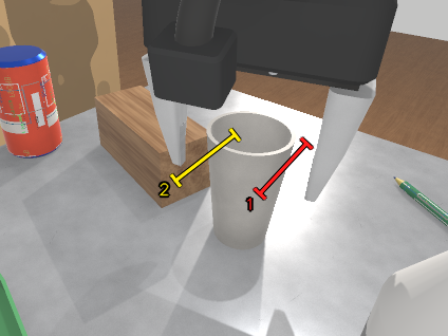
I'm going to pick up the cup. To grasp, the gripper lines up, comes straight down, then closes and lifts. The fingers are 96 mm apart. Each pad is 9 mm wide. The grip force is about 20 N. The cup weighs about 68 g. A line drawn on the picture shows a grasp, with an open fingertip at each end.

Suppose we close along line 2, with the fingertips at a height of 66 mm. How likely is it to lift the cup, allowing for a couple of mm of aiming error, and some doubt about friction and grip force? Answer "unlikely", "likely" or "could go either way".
unlikely
